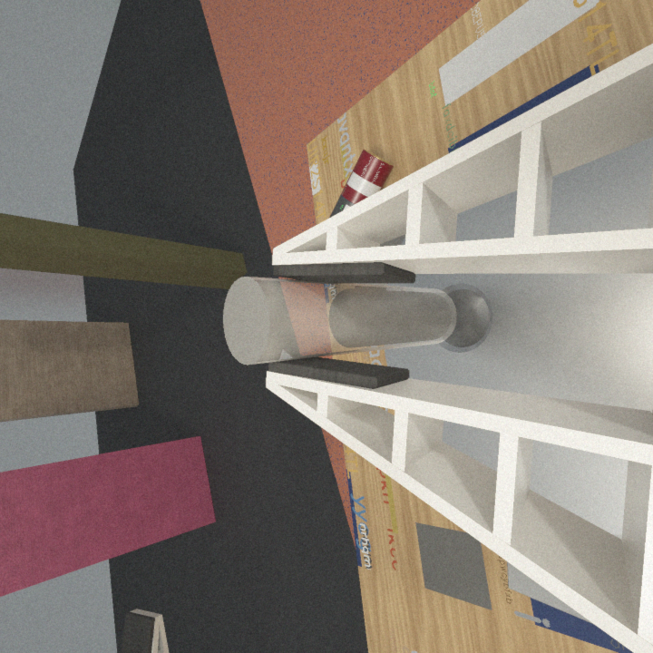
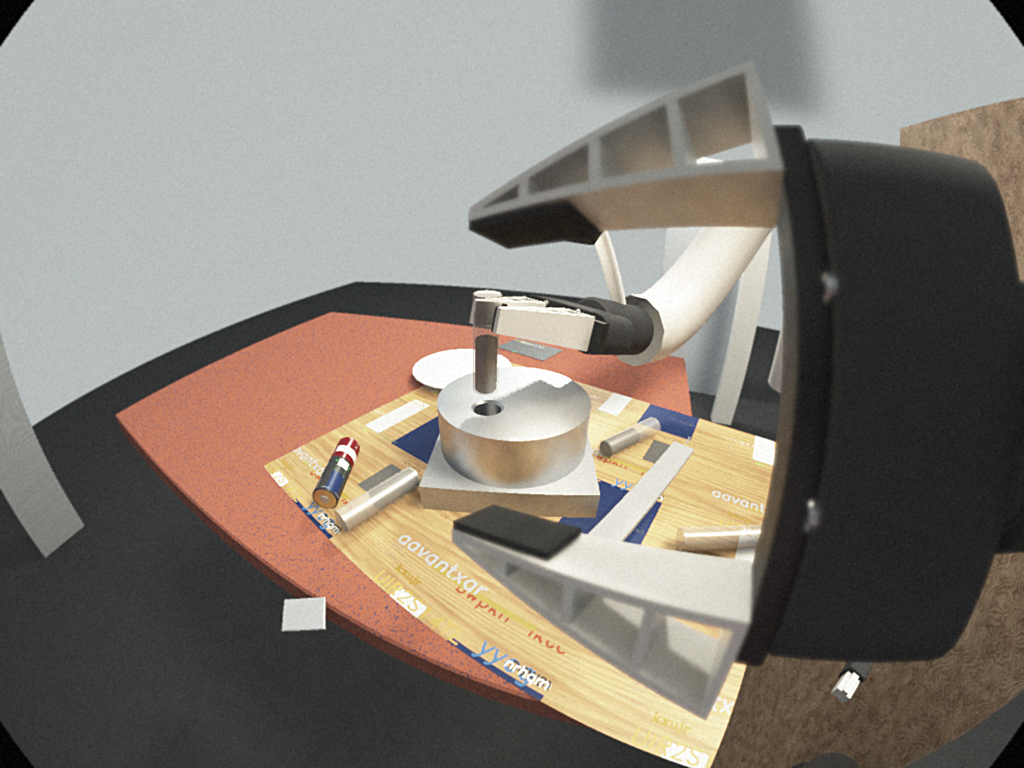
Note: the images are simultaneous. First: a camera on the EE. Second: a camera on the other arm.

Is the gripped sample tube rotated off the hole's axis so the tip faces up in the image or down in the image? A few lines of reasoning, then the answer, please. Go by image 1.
Tip at (432, 316)
50 mm back along its center line: (318, 319)
If it were straight, that would be at (319, 308)
The difference has a component of 10.5 px down in the image
At about 4.17 px/mm, that's 10.5 / 4.17 = 2.5 mm
Its back end leans asin(2.5 / 50) = 3° that way, so its tip points up in the image
Final answer: Up
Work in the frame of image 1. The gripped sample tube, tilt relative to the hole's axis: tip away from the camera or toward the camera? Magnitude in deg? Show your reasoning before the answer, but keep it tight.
Tip at (432, 316)
50 mm back along its center line: (318, 319)
If it were straight, that would be at (319, 308)
The difference has a component of 0.2 px away from the camera
At about 2.78 px/mm, that's 0.2 / 2.78 = 0.1 mm
Its back end leans asin(0.1 / 50) = 0° that way
Final answer: 0°
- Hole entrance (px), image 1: (458, 318)
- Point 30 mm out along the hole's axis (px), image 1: (407, 314)
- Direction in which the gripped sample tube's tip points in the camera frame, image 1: [0.73, -0.03, 0.68]
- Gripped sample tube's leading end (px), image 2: (485, 390)
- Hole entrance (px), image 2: (487, 407)
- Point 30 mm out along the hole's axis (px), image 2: (486, 370)
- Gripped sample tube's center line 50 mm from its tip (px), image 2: (486, 323)
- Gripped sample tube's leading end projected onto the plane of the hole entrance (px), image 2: (486, 407)
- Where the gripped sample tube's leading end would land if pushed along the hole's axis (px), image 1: (455, 317)
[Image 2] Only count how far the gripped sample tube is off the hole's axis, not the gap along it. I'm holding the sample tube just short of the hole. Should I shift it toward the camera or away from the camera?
I should shift it away from the camera.
